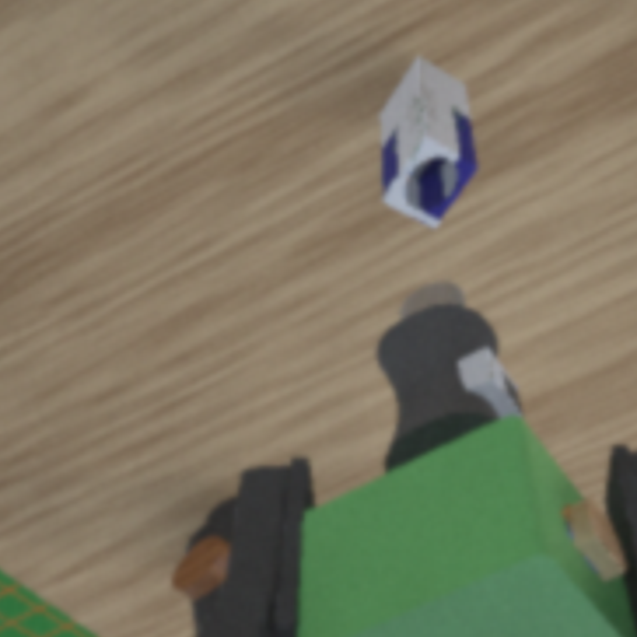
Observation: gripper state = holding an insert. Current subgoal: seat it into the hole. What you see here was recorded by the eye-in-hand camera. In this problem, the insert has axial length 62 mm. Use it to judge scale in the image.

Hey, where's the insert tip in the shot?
[431, 302]
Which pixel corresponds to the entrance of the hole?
[430, 184]
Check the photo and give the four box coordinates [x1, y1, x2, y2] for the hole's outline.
[404, 156, 457, 211]
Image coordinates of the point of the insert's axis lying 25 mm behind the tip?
[447, 421]
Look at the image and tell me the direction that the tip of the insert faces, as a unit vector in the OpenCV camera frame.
[-0.15, -0.69, 0.71]
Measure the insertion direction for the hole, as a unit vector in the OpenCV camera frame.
[-0.12, -0.68, 0.73]
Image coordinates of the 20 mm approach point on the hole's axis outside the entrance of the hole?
[436, 253]
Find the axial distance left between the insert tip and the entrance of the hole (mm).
27.6 mm
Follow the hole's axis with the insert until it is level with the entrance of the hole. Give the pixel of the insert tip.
[423, 203]
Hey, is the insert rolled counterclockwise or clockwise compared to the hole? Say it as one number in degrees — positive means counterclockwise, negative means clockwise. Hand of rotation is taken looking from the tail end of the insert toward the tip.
-27
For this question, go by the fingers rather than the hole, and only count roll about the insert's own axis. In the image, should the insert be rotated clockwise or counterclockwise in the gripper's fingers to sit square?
clockwise
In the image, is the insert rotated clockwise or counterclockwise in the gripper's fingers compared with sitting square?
counterclockwise
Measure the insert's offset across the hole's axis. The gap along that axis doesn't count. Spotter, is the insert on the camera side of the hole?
No
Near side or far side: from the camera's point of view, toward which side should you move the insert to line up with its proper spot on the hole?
Near side
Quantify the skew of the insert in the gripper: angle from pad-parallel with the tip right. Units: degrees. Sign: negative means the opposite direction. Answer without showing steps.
-3
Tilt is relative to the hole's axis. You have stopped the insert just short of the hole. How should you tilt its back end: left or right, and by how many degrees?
Left, 2°
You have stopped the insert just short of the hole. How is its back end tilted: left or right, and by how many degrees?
Right, 2°
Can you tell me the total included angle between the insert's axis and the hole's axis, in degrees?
2°
